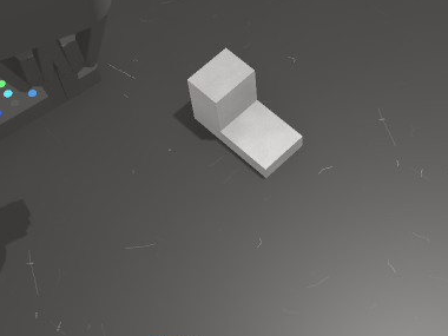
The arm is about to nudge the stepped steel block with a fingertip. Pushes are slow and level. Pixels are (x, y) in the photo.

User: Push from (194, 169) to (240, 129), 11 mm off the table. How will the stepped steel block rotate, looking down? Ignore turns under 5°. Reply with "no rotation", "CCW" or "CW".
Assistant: CCW
